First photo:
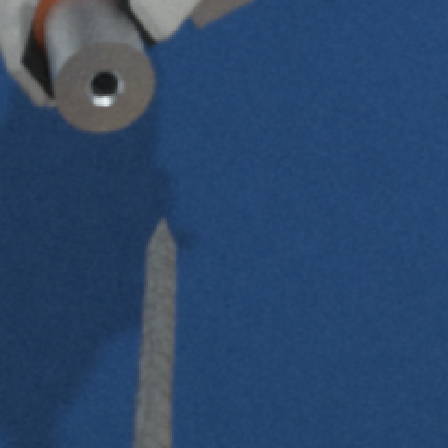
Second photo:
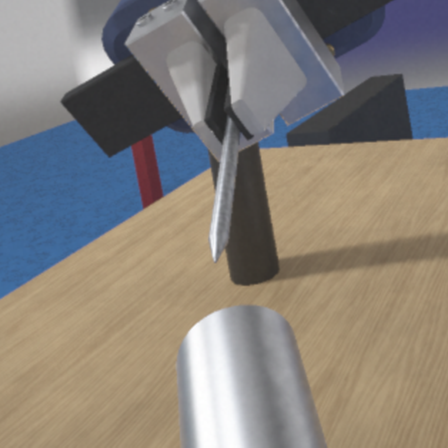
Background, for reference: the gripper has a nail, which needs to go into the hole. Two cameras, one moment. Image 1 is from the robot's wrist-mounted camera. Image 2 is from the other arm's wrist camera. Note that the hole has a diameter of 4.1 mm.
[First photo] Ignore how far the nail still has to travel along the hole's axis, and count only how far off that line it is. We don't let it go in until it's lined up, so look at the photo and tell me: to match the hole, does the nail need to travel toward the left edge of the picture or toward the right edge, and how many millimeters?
Toward the left edge, 2 mm

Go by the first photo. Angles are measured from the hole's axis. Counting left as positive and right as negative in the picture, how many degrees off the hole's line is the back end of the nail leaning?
13°

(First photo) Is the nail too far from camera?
Yes
